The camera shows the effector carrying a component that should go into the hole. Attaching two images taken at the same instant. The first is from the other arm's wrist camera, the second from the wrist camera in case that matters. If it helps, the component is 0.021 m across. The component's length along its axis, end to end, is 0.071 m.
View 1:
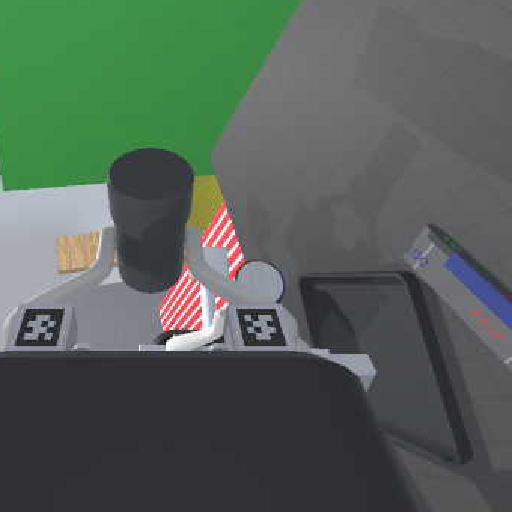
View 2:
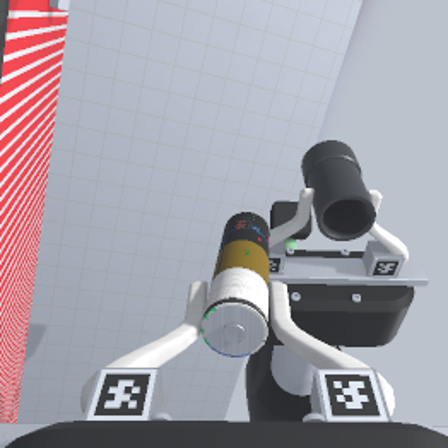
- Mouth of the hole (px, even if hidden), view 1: [150, 264]
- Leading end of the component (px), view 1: [259, 282]
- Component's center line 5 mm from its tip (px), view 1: [258, 286]
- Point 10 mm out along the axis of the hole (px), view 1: [150, 278]
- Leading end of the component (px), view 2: [246, 232]
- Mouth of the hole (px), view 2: [346, 219]
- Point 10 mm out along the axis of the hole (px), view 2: [350, 232]
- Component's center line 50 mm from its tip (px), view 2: [238, 294]
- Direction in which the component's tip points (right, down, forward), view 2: [0.07, -0.37, 0.93]
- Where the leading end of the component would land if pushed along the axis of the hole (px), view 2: [246, 223]
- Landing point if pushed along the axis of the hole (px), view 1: [262, 272]

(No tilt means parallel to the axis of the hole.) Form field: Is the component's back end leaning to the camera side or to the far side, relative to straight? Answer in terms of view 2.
The back end leans 14° to the camera side.

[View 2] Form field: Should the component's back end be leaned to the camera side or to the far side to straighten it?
The back end should be leaned 14° to the far side.

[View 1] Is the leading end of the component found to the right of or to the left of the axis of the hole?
Right

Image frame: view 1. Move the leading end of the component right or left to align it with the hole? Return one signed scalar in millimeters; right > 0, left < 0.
-46.4
